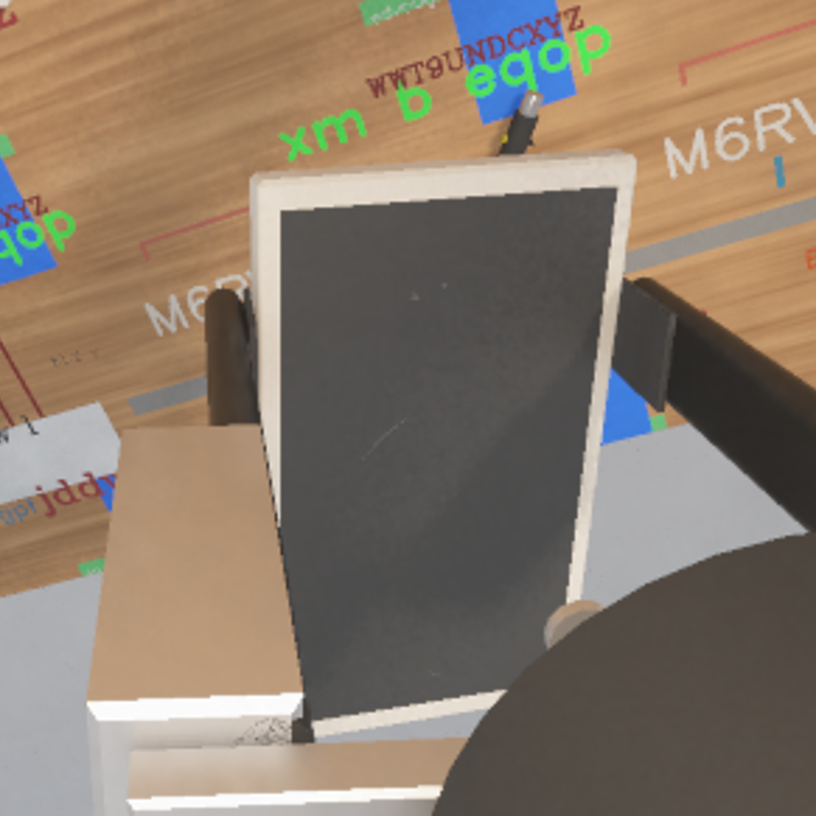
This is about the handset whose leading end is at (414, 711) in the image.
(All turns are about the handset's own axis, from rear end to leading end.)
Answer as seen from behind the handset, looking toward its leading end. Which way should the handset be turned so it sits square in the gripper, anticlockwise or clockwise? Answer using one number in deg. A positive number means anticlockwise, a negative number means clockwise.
-9
